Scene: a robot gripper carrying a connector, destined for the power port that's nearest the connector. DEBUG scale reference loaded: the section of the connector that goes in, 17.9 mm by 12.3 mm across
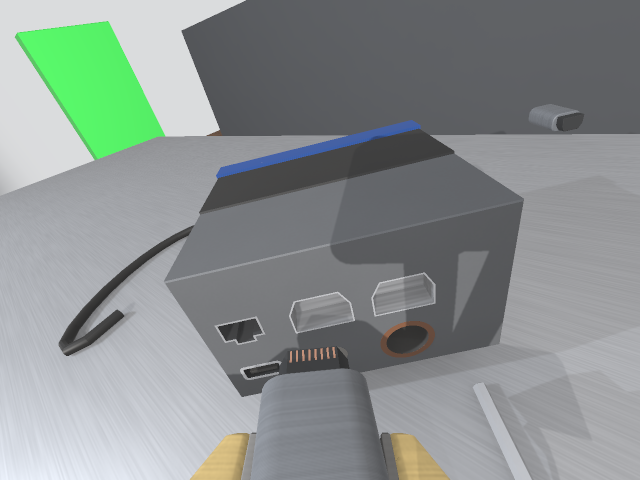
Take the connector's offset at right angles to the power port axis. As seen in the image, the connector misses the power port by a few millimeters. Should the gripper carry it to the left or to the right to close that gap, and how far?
To the right, 3.2 mm
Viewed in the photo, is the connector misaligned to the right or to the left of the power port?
Left
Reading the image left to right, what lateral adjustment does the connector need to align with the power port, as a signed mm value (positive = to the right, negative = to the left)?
+3.2 mm
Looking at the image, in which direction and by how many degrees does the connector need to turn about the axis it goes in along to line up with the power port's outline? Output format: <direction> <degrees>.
counterclockwise 9
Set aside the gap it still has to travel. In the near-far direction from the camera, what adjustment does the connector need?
Move it nearer the camera.
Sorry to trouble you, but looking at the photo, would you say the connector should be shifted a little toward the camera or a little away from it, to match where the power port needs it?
toward
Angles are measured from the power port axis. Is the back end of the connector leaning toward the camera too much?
Yes
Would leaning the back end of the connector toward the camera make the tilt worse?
Yes
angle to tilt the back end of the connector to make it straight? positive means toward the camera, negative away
-7°
